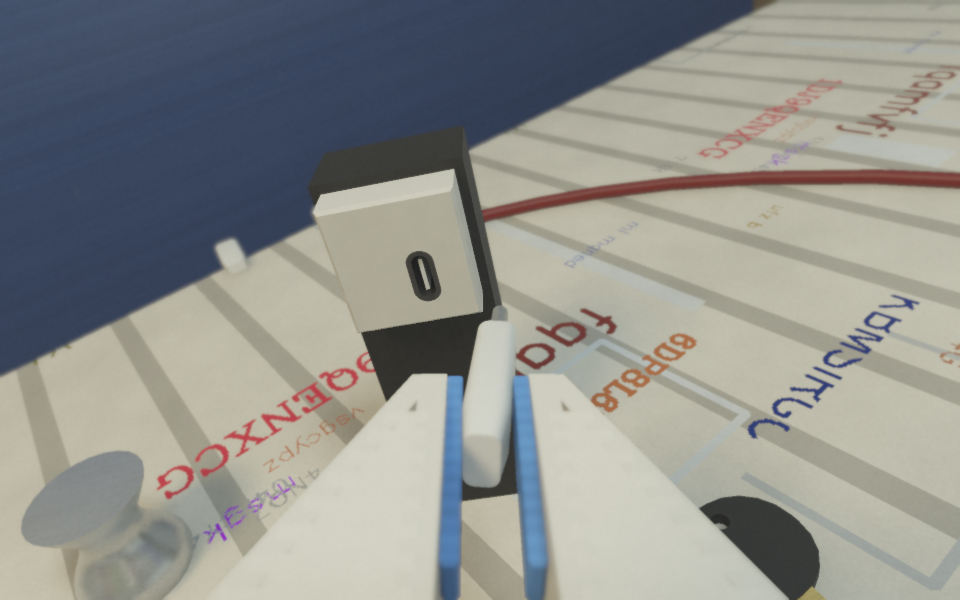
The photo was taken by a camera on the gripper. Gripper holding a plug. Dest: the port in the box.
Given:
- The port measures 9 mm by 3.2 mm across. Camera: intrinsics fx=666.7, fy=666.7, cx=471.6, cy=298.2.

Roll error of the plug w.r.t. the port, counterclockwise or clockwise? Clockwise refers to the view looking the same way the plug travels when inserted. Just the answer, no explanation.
Clockwise
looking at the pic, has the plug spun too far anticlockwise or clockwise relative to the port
clockwise
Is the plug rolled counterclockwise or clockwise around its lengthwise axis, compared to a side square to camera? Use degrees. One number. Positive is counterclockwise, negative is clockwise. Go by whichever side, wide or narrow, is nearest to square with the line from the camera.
5.5
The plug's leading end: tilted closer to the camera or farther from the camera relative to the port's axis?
Farther
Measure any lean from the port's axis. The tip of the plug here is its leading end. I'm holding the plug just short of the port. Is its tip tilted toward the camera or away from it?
Away from the camera.
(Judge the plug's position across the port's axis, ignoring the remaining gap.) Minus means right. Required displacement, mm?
13.5 mm
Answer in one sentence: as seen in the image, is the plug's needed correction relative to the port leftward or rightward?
Its needed correction is leftward.
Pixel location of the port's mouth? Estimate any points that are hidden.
(423, 276)
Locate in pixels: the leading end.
(499, 327)
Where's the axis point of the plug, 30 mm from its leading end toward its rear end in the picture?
(484, 441)
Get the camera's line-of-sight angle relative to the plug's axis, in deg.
28.3°
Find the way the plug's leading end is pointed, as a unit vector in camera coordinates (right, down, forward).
[0.10, -0.43, 0.90]
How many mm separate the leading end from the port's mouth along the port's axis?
16.0 mm
